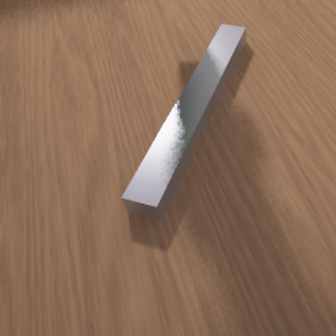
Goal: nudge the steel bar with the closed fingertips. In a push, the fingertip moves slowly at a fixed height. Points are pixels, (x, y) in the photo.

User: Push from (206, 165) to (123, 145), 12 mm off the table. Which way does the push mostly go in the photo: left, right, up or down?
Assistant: left

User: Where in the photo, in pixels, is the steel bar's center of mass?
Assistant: (197, 102)

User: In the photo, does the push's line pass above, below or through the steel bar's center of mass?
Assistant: Below it

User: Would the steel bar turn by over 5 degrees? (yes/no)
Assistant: yes
